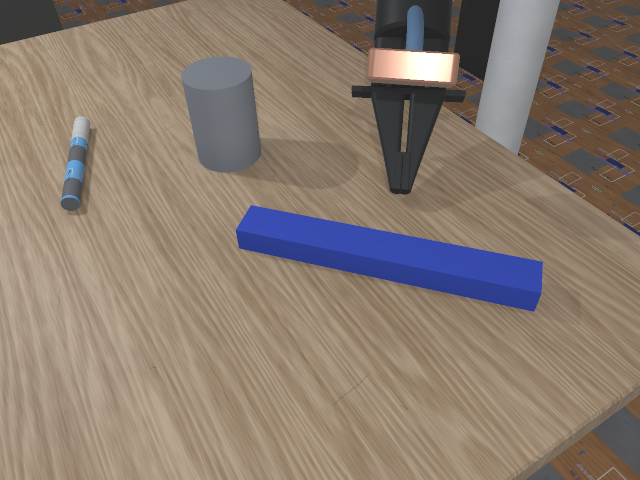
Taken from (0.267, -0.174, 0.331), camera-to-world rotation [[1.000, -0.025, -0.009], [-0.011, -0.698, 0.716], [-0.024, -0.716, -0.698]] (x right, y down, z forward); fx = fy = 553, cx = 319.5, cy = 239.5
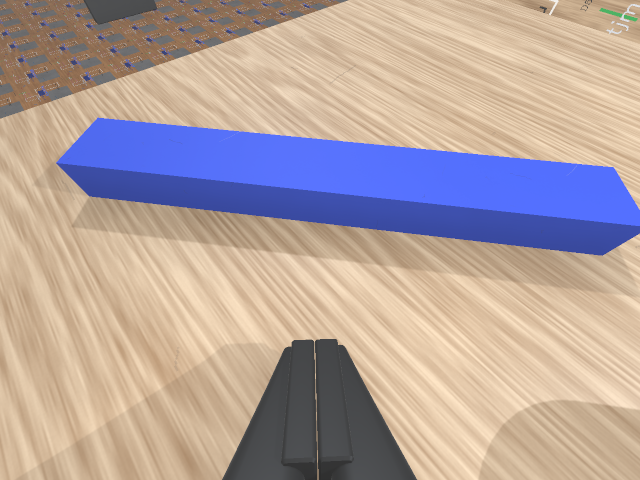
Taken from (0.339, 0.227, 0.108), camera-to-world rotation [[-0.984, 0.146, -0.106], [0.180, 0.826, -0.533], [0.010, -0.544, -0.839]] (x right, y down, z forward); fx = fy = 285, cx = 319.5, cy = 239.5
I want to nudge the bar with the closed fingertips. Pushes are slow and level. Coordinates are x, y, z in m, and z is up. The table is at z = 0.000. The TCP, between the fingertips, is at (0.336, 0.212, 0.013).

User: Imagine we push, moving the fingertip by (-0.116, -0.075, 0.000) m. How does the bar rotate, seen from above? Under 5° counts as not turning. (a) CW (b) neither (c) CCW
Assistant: c
